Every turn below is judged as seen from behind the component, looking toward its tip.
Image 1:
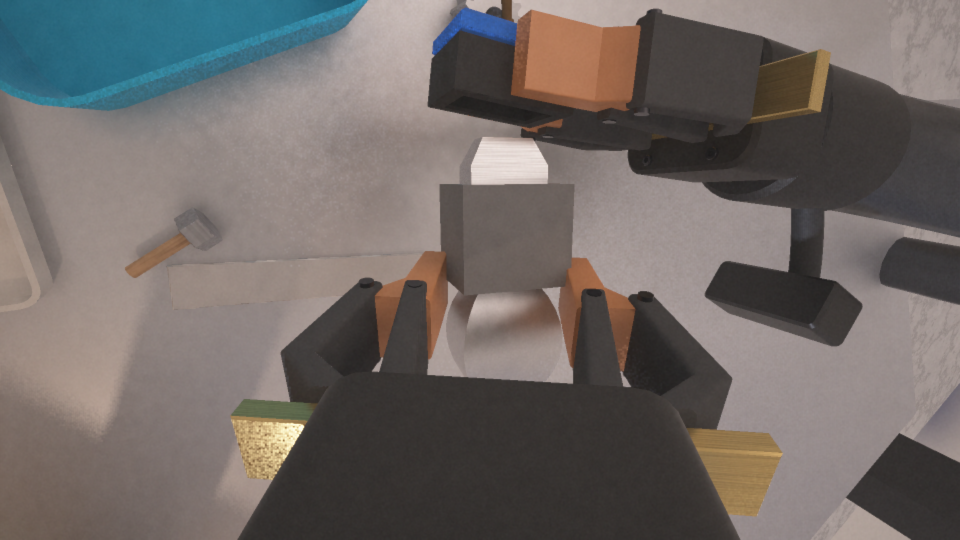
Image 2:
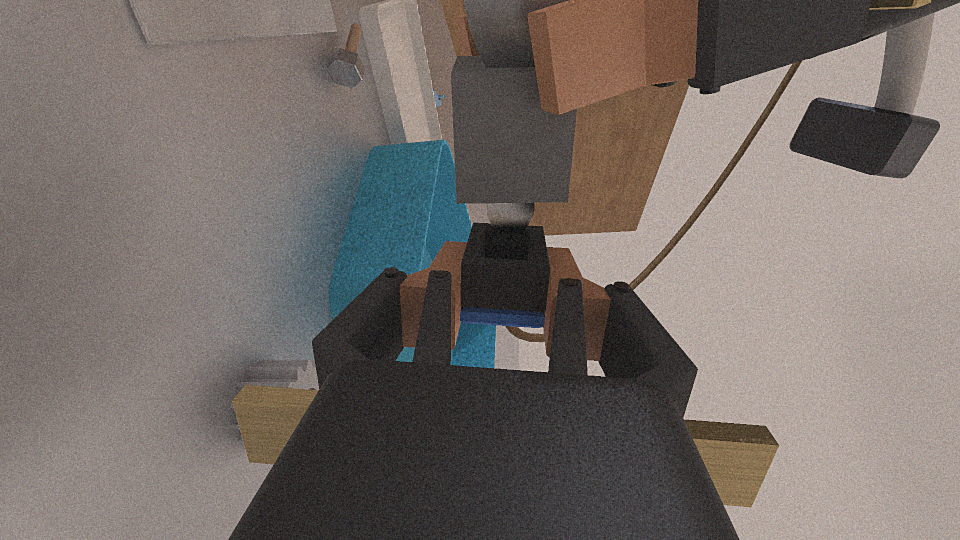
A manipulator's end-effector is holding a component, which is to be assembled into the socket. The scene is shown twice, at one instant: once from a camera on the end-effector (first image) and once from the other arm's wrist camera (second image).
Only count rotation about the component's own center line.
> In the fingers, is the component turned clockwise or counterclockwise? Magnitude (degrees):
22° clockwise
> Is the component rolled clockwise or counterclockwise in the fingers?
Clockwise
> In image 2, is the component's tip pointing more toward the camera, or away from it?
Away
